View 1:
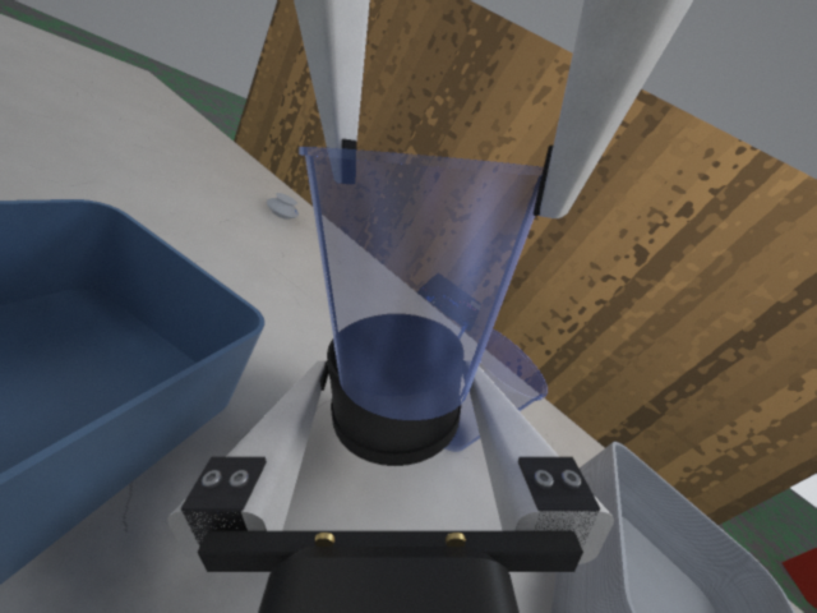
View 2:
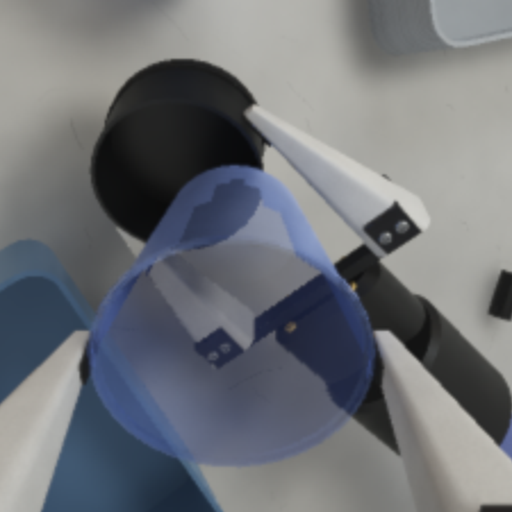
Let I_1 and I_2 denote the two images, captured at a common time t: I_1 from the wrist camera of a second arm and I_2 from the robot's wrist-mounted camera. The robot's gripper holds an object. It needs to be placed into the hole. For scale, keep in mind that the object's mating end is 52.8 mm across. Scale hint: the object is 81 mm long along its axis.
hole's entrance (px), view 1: (395, 347)
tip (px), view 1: (404, 373)
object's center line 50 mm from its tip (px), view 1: (416, 255)
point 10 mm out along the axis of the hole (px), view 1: (395, 330)
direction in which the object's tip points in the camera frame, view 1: [-0.08, 0.92, 0.39]
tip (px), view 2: (235, 228)
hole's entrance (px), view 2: (177, 180)
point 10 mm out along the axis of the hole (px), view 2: (175, 193)
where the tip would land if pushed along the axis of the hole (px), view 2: (235, 218)
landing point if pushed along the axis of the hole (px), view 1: (404, 387)

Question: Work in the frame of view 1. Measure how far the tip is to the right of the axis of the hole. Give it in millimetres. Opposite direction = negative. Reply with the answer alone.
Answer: 4.1

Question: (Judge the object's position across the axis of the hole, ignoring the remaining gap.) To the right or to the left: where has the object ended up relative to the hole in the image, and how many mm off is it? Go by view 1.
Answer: To the right, 4.1 mm

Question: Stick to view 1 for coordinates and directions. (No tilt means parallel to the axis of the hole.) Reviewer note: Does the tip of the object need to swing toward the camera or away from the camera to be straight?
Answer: The tip needs to swing 5° away from the camera.

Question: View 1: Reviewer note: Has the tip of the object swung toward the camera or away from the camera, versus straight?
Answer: The tip has swung 5° toward the camera.

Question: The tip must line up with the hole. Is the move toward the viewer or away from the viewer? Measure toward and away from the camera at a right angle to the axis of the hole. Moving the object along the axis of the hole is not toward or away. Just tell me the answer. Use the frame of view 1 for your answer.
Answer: away

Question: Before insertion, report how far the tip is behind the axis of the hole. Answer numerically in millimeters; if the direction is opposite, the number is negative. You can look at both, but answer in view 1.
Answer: -28.2

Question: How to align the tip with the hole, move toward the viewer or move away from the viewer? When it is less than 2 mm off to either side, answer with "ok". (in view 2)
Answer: toward

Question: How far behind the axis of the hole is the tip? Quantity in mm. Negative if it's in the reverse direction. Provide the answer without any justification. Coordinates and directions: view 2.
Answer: 14.9
